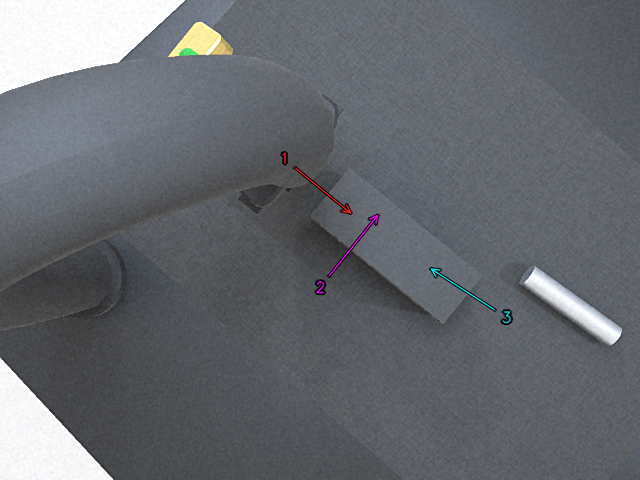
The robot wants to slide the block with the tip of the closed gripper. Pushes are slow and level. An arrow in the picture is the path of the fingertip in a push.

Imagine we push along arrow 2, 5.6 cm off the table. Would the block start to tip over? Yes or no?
No
